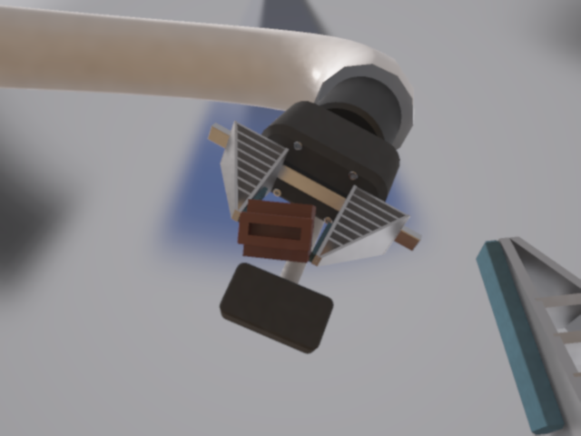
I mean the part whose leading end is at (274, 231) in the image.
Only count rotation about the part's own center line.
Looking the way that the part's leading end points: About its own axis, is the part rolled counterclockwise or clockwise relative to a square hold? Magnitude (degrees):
clockwise, 23.3°

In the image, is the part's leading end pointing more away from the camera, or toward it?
toward

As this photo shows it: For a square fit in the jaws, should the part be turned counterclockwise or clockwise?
clockwise

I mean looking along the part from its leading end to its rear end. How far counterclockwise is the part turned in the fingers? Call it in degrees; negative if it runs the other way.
23.3

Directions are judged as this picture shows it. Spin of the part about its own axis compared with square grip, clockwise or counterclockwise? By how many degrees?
counterclockwise, 23.3°
